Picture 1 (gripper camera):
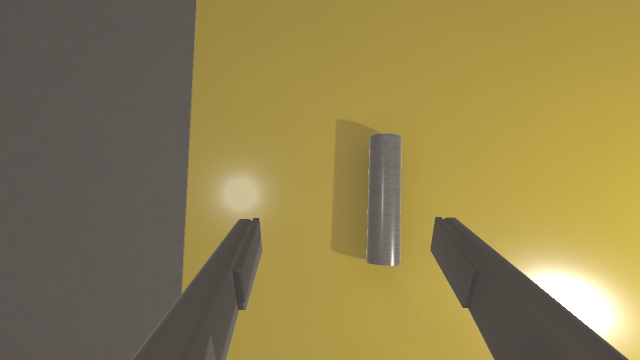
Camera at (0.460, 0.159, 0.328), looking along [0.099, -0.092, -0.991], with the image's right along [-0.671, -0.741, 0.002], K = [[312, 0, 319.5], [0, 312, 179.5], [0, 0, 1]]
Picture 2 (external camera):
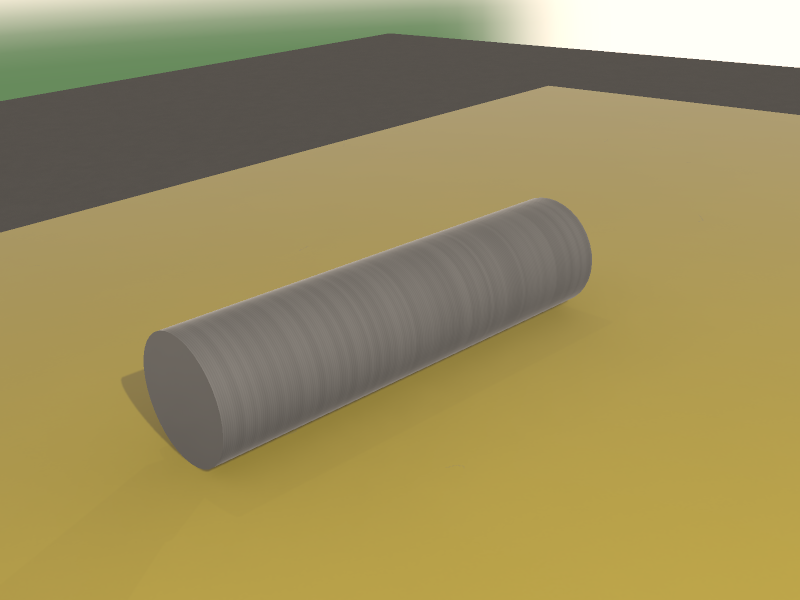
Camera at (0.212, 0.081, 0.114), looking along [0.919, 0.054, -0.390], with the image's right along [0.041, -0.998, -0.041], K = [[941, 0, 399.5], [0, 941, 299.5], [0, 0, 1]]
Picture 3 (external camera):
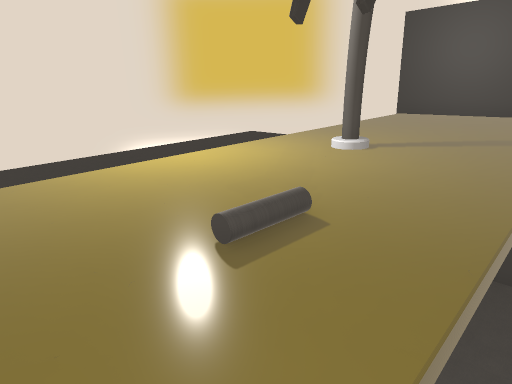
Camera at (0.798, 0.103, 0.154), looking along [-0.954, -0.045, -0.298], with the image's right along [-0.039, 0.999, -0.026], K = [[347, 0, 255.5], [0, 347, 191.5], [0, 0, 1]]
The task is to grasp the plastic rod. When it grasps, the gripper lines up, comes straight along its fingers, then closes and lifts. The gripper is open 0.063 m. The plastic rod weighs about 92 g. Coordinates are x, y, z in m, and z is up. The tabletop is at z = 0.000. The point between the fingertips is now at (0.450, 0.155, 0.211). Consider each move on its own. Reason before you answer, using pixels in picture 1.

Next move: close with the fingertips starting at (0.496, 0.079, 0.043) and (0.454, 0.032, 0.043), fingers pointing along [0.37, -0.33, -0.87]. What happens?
Open fingertips: (356, 135) and (423, 135)
Their height above the table: 0.043 m
Way in: clear.
Between the pads: nothing. They close 0.009 m short of it.
Answer: The fingers miss it, and close on air.

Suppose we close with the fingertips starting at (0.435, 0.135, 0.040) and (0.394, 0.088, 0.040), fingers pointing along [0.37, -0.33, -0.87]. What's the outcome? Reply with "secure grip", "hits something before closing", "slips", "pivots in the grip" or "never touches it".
Open fingertips: (357, 224) and (426, 224)
Their height above the table: 0.040 m
Way in: clear.
Between the pads: nothing. They close 0.005 m short of it.
Answer: never touches it

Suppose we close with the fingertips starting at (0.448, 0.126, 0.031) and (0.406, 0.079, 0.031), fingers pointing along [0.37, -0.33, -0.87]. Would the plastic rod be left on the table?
Open fingertips: (353, 208) and (420, 208)
Their height above the table: 0.031 m
Way in: clear.
The fingers overlap it by 0.005 m from their tips.
They meet a corner or a slope.
That's too steep for friction to hold.
Answer: Yes.
